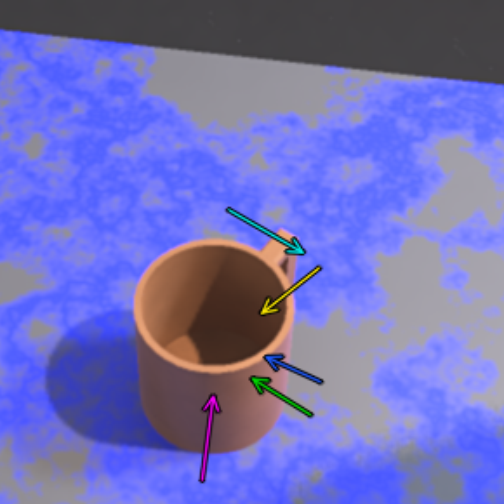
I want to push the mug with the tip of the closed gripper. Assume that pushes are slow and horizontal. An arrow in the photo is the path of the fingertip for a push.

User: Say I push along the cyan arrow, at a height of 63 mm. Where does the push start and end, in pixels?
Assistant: From (228, 209) to (302, 252)

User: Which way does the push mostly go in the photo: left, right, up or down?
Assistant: right

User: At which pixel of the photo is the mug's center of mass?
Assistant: (220, 347)

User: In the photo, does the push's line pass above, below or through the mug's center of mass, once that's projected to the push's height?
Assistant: Above it

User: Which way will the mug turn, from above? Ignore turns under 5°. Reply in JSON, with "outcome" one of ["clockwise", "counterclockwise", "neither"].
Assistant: {"outcome": "clockwise"}
